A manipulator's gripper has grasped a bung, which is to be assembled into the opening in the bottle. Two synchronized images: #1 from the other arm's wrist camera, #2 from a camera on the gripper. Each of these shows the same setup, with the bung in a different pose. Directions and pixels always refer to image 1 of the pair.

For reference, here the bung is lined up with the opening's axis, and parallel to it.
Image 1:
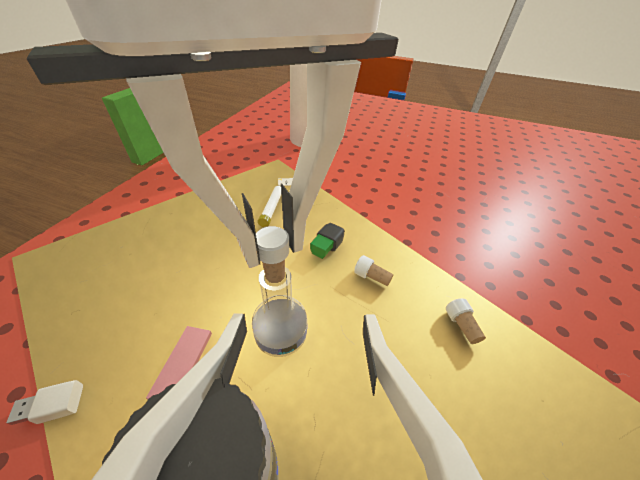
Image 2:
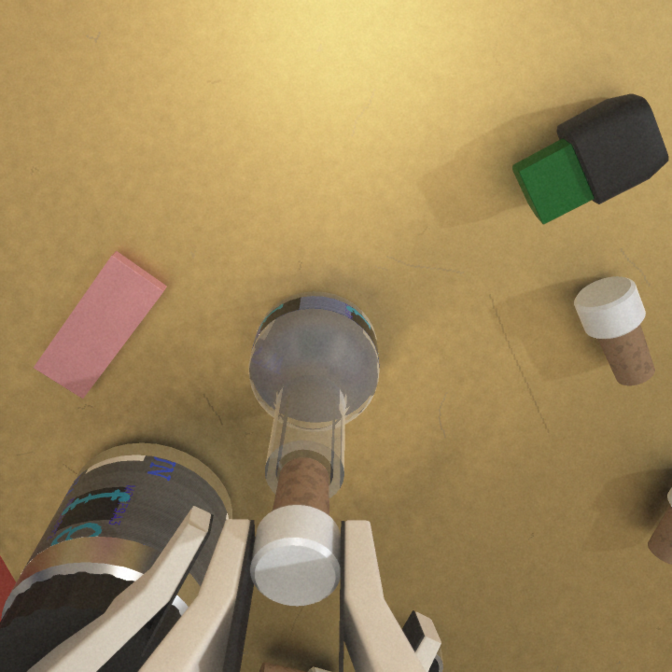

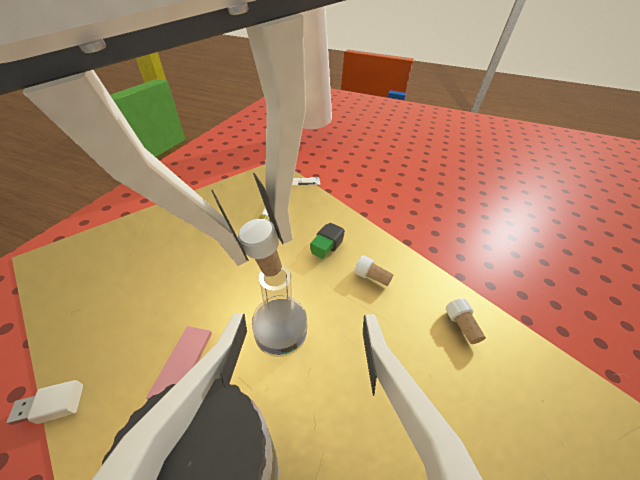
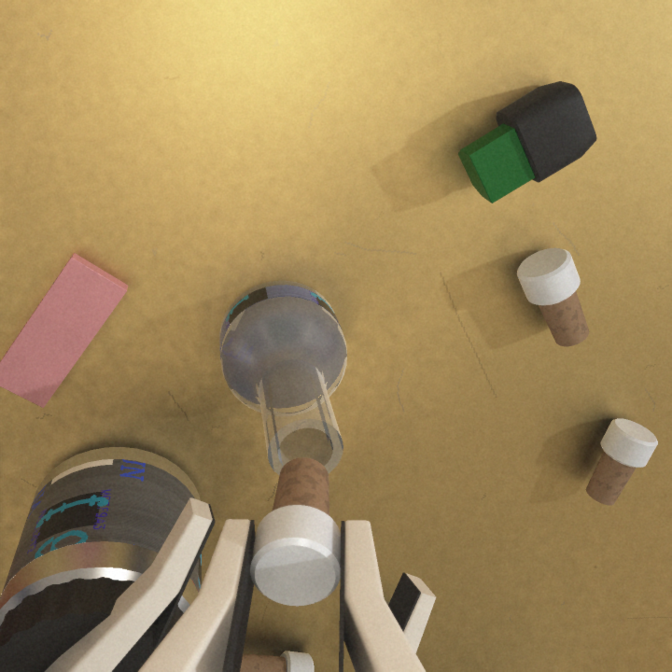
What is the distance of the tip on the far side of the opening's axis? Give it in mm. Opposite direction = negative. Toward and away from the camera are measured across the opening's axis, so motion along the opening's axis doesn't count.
-1.0

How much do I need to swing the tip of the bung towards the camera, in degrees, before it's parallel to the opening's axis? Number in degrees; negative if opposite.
3

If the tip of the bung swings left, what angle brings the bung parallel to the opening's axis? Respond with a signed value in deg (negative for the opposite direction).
10

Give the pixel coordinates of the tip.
x=271, y=267

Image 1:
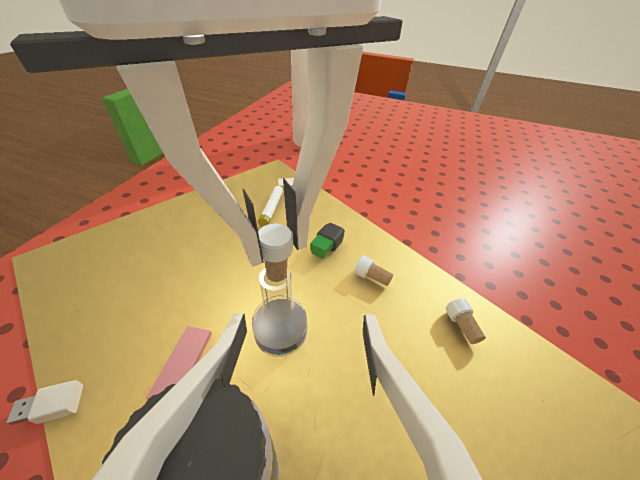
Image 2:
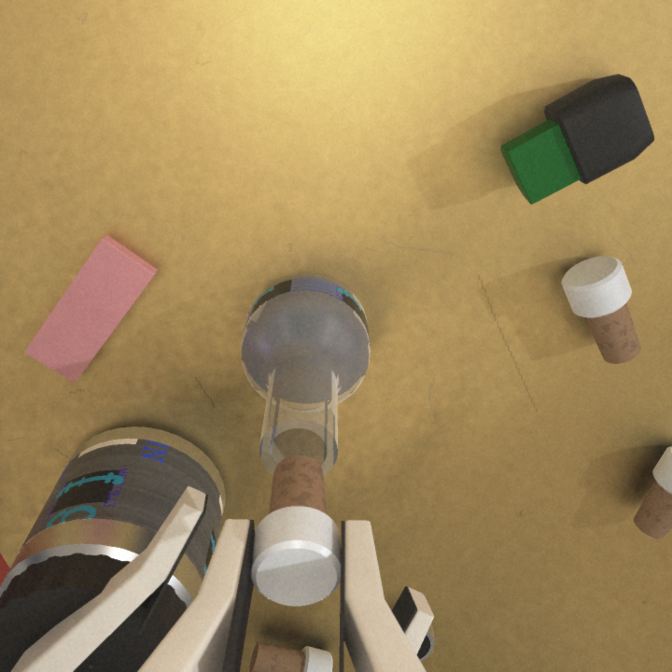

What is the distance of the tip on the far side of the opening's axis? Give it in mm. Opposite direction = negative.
-2.3

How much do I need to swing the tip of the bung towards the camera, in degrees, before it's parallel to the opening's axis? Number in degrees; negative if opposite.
1

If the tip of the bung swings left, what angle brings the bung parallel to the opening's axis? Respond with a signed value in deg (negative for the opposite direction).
-2

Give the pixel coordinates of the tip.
x=276, y=273

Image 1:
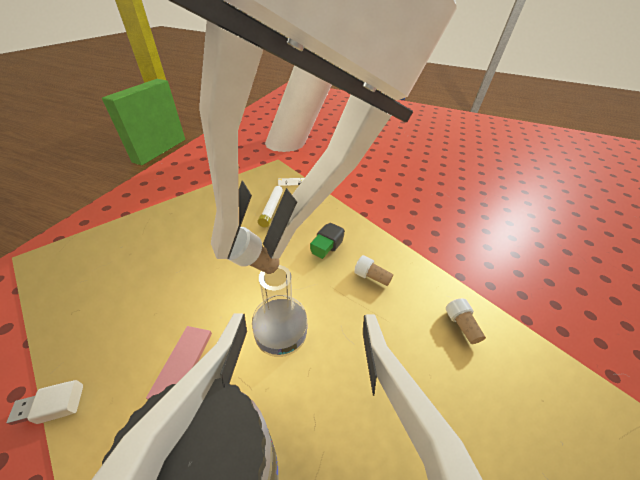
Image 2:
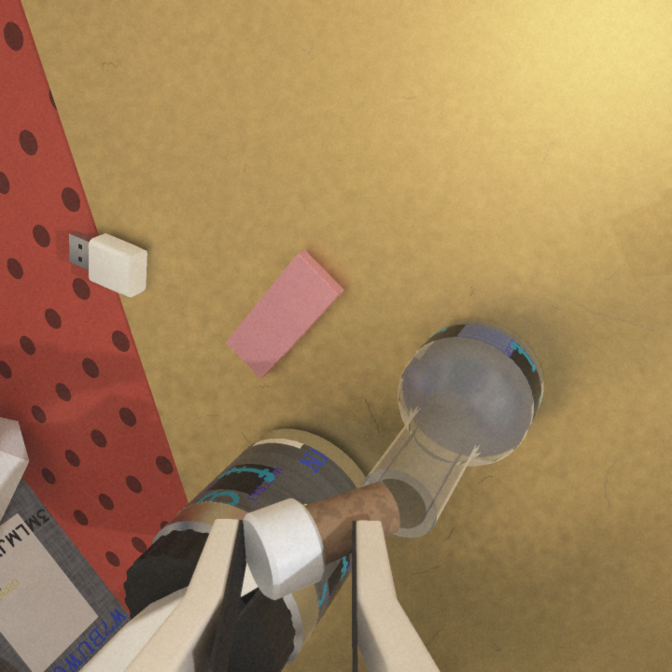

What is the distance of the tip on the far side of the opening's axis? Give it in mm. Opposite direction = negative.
3.9

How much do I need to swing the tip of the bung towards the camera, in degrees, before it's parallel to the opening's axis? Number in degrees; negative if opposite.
11

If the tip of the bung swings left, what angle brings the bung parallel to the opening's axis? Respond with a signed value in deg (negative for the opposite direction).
32

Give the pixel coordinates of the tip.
x=271, y=264
